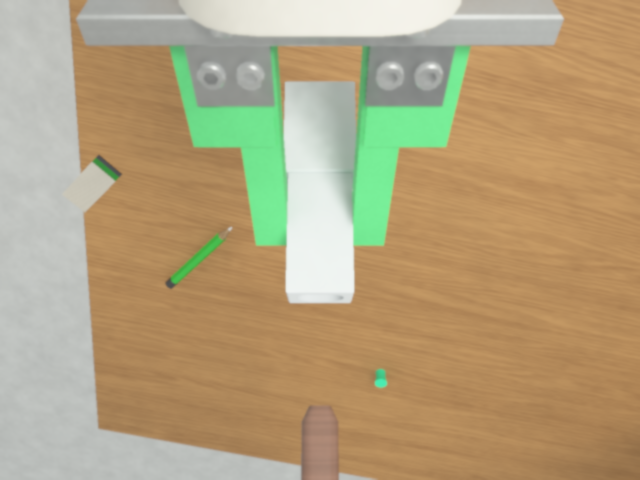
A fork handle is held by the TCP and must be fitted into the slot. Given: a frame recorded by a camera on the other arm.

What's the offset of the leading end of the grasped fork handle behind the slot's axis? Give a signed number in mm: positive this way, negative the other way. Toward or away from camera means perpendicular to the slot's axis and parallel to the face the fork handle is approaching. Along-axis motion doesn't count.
0.0
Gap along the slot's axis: 29.5 mm
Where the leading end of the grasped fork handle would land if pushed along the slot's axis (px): (320, 297)
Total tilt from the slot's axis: 0.0°
